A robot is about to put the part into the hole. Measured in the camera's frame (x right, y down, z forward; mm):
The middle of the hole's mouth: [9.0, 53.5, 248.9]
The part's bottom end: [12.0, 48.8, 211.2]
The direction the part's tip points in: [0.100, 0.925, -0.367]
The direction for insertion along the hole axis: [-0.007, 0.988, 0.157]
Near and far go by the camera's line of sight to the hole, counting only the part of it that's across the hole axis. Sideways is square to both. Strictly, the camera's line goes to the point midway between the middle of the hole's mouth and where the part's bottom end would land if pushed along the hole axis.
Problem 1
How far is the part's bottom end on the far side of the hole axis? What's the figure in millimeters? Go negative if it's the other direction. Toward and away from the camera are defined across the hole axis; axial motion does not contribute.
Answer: -36.3
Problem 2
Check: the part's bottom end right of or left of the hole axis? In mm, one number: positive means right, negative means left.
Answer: 4.7
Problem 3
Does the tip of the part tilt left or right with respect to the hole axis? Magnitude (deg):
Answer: 8 degrees right
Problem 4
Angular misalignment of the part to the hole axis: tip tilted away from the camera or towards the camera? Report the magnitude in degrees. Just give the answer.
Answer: 30 degrees towards
